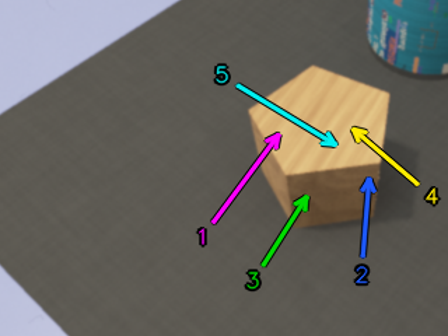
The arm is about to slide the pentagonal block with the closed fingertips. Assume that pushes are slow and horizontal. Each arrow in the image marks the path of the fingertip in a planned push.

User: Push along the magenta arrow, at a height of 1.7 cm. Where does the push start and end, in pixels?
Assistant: From [213, 222] to [278, 135]

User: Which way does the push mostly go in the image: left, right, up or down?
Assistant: up

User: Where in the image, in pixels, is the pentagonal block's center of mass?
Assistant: [324, 151]

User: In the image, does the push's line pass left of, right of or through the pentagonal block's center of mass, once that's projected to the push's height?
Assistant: Left of it

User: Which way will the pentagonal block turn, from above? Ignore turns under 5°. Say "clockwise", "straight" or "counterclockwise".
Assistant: clockwise
